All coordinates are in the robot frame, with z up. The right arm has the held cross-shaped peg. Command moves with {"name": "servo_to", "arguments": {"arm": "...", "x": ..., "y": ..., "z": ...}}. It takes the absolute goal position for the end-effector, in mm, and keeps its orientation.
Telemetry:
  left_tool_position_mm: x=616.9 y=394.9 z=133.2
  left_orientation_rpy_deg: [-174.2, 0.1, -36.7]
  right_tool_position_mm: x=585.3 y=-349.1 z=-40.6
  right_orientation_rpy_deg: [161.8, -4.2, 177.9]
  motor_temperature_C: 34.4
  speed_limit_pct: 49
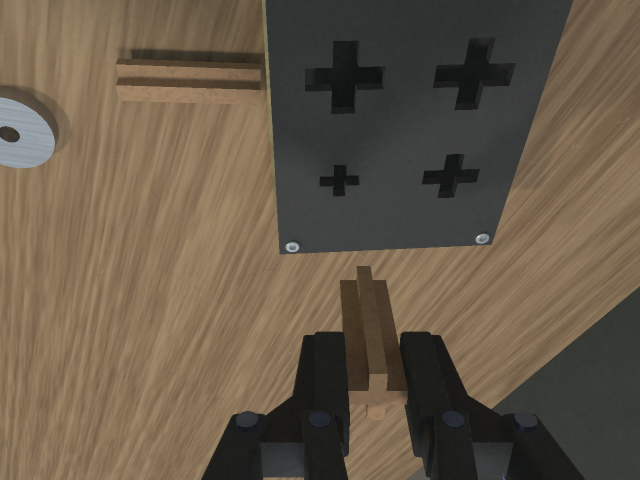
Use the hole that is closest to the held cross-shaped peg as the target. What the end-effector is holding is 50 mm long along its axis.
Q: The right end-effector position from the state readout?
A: x=585.3 y=-349.1 z=-40.6
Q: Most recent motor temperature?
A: 34.4 C
